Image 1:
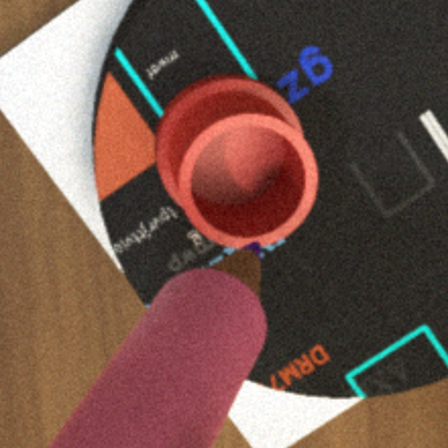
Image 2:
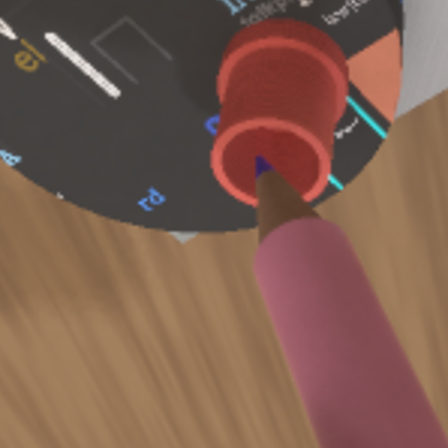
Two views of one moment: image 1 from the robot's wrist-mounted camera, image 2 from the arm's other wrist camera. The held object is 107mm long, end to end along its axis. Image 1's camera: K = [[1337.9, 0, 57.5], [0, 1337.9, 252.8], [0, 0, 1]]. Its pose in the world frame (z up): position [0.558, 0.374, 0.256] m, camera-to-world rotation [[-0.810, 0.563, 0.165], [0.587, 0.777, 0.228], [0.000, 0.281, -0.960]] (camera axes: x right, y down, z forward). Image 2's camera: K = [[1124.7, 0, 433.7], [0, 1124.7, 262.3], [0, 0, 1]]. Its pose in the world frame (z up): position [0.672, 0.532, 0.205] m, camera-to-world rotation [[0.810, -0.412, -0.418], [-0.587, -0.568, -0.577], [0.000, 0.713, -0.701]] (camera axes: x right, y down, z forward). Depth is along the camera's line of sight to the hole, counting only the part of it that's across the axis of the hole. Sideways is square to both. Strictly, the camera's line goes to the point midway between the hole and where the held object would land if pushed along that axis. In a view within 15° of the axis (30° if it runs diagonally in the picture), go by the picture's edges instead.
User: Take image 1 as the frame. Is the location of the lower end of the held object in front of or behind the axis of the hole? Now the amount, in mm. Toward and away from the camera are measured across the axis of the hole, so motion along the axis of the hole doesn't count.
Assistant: Behind, 8 mm
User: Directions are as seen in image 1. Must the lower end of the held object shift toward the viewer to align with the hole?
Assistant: Yes
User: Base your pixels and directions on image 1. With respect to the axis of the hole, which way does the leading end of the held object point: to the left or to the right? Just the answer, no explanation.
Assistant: Right
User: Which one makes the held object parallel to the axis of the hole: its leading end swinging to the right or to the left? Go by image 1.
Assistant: Left
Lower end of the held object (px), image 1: (255, 245)
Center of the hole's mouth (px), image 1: (248, 182)
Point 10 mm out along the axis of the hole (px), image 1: (256, 196)
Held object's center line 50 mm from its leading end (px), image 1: (173, 380)
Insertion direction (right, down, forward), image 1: [0.00, -0.28, 0.96]
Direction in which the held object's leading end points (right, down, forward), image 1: [0.34, -0.36, 0.87]
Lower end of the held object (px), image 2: (259, 159)
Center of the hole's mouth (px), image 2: (271, 165)
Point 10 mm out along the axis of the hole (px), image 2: (265, 200)
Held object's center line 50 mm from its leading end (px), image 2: (335, 333)
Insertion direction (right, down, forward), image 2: [0.00, -0.71, 0.70]
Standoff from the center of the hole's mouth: 8 mm
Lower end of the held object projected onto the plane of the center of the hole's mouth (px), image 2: (264, 130)
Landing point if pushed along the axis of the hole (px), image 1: (248, 232)
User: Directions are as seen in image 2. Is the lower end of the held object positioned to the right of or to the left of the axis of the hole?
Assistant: Left
